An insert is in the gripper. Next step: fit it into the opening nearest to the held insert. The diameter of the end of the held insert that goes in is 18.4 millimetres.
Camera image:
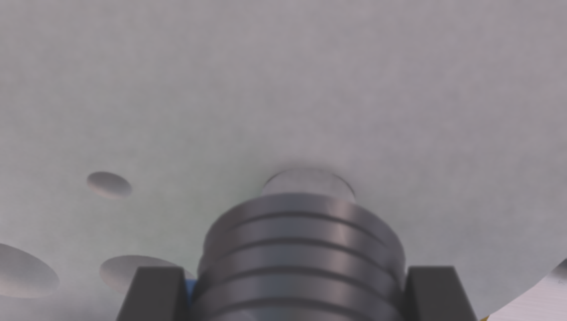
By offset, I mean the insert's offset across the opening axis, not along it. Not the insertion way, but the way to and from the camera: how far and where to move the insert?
1.8 mm farther from the camera
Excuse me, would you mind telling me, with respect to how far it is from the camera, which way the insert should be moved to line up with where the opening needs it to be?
Farther from the camera
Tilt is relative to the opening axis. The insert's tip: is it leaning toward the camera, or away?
away
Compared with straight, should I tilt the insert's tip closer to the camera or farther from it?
Closer to the camera.
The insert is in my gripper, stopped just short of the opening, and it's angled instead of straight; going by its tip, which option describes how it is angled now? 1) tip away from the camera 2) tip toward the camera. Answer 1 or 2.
1
